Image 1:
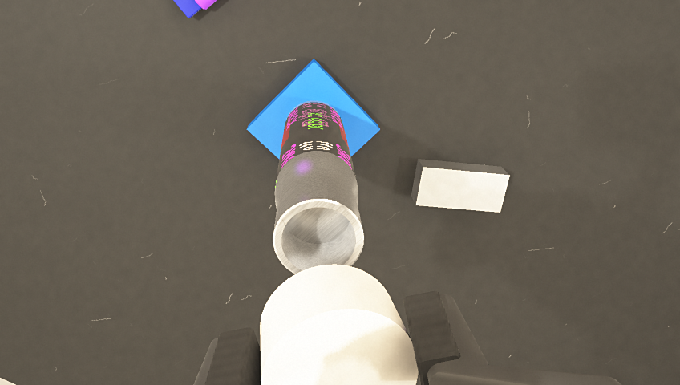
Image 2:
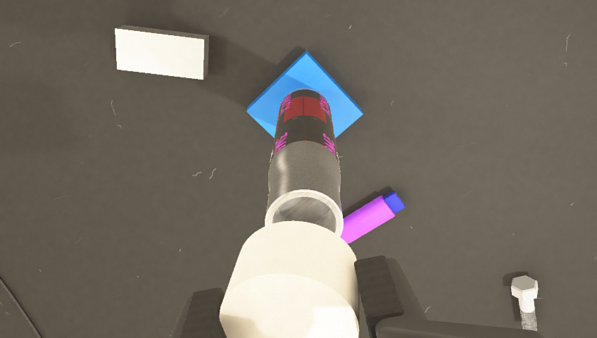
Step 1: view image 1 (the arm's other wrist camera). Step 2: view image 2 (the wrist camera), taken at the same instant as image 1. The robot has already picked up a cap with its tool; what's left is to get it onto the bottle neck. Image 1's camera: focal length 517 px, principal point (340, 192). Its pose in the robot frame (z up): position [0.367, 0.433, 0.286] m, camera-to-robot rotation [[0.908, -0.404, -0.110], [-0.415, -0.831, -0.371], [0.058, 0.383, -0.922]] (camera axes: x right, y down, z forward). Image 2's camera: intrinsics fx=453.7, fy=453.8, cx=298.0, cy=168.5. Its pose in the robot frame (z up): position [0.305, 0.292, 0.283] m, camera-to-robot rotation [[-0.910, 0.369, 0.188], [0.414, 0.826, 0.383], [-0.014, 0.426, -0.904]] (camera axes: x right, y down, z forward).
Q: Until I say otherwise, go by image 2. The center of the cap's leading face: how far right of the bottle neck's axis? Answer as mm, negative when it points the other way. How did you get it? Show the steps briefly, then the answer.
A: Leading end at (298, 269), bottle neck at (304, 225)
Gap along the axis ≈ 32.0 mm
Pushed straight on, it lands at (299, 209)
Its miss has a component of 4.8 px left
Scale that way ≈ 2.97 px/mm
Offset = 4.8 / 2.97 = 1.6 mm
Answer: -1.6
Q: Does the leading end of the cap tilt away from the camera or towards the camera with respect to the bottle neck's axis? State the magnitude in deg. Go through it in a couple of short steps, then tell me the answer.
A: If it were straight, the cap would be seen about 38° from end-on
It's seen about 42° from end-on
Its back end leans 42 - 38 = 4° away from the camera, so its leading end points towards the camera
Answer: 4 degrees towards
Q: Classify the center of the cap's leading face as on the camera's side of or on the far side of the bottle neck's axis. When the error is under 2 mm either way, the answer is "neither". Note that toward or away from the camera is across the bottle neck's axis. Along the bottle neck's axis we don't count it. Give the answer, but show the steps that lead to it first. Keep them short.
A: Image 2: leading end at (298, 269), bottle neck at (304, 225)
Image 1: leading end at (328, 325), bottle neck at (318, 241)
Let g be the gap along the axis, d the offset away from image 2's camera, and s the offset to the right in image 2
s ≈ -1.6 mm
In image 2 it looks 12.0 mm out along the axis: 0.53 g + 0.85 d + 0.01 s = 12.0
In image 1 it looks 20.3 mm out along the axis: 0.47 g - 0.88 d - 0.03 s = 20.3
Solving: g = 32.1 mm, d = -5.9 mm
Answer: camera's side
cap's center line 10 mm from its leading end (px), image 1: (334, 350)
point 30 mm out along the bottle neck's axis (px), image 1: (321, 299)
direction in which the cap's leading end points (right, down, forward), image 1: [-0.16, -0.32, 0.94]
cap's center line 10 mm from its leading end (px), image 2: (293, 296)
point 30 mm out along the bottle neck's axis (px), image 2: (303, 282)
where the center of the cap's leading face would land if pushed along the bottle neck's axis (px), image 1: (324, 258)
